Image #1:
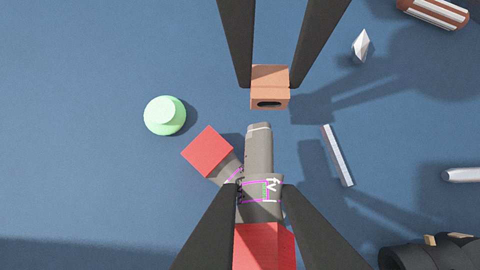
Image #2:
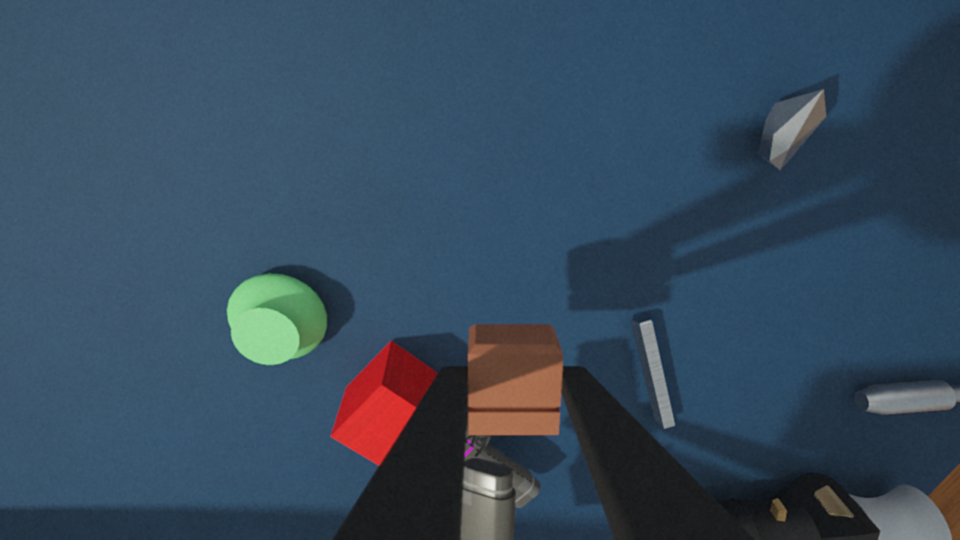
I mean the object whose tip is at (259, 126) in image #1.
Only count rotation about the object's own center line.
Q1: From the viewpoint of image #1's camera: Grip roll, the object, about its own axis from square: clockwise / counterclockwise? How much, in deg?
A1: counterclockwise, 25.8 degrees
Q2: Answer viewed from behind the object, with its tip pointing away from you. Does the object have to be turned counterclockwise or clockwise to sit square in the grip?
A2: clockwise
